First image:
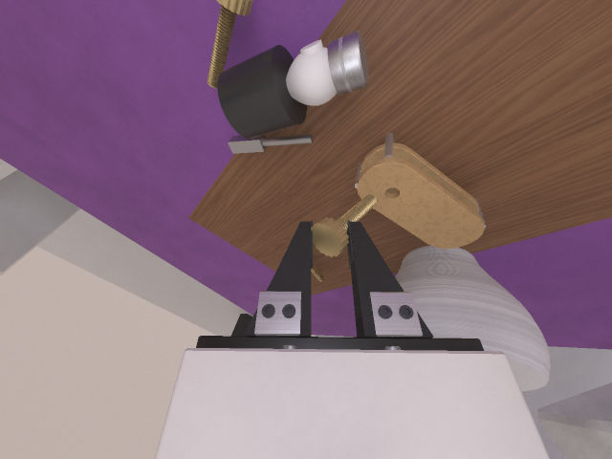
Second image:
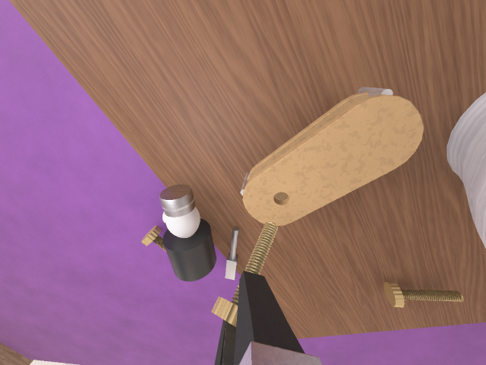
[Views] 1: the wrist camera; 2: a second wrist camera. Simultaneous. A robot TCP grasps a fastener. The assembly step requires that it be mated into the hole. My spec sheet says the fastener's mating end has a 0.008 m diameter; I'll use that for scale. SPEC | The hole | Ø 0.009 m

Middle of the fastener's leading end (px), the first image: (371, 199)
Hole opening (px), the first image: (392, 193)
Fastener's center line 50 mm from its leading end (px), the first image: (325, 240)
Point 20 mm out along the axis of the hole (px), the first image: (391, 215)
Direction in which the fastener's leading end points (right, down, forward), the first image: [0.62, -0.47, 0.62]
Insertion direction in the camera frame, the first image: [0.24, -0.75, 0.62]
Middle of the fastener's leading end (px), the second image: (271, 225)
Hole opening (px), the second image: (281, 198)
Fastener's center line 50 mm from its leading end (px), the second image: (230, 323)
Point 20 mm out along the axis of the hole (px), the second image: (282, 221)
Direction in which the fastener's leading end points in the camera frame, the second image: [0.43, -0.70, 0.56]
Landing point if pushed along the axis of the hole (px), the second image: (272, 213)
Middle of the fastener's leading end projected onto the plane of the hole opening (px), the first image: (372, 189)

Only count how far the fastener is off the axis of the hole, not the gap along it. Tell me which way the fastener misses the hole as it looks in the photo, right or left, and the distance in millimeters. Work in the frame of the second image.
Left, 6 millimeters

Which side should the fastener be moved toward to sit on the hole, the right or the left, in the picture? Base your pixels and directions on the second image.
right

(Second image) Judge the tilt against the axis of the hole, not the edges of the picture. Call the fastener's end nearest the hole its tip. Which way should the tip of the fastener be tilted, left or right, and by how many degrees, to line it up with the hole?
Left, 19.4 degrees

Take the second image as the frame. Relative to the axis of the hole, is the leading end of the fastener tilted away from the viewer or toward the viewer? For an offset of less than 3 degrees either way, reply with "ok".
Toward

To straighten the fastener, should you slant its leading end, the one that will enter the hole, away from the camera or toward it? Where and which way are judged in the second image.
away

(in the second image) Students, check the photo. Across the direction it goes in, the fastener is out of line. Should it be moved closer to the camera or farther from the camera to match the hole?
Closer
